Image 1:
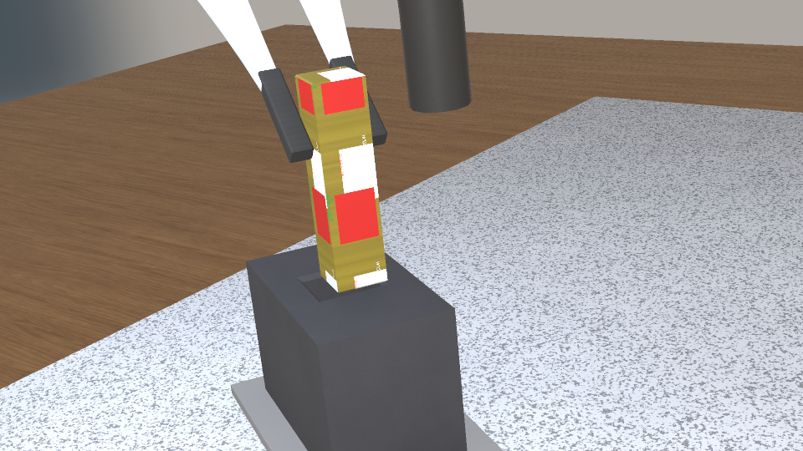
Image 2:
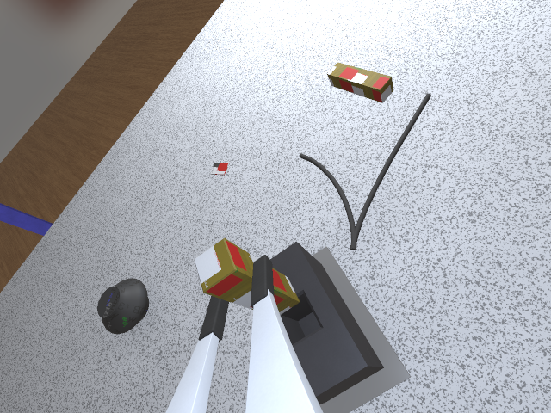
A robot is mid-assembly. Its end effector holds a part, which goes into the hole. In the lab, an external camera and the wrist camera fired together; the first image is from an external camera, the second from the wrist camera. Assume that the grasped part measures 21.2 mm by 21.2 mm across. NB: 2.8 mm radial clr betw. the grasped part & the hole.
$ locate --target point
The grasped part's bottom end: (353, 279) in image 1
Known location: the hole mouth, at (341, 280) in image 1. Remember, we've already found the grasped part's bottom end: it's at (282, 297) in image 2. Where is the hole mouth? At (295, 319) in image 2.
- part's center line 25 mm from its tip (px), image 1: (347, 221)
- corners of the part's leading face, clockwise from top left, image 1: (323, 276), (367, 265), (385, 281), (339, 293)
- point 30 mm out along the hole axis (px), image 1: (333, 213)
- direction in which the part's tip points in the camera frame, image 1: [0.09, 0.94, 0.34]
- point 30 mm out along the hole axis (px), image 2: (277, 312)
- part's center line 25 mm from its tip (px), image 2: (266, 289)
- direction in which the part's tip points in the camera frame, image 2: [0.44, 0.44, 0.78]
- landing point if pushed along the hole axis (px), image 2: (286, 299)
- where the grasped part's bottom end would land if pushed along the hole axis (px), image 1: (355, 293)
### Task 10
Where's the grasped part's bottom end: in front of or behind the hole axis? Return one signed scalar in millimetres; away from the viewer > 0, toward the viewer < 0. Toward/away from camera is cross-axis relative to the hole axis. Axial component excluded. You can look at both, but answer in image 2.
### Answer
12.8
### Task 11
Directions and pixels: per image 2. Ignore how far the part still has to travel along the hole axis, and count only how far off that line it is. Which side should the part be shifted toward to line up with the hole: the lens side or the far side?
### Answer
the lens side
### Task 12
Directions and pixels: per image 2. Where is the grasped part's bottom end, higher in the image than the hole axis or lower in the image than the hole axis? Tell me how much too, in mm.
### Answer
10.5 mm higher
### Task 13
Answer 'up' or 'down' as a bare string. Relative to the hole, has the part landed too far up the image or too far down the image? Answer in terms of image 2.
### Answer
up
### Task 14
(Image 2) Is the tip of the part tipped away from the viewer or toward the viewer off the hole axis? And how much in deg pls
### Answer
0°
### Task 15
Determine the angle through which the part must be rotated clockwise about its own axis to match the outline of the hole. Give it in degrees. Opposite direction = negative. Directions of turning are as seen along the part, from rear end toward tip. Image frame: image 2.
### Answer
0
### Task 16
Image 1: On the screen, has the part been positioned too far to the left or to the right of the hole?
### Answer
It has been positioned too far to the right.
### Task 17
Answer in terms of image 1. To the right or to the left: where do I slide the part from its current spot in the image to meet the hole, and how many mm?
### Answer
To the left, 5.0 mm
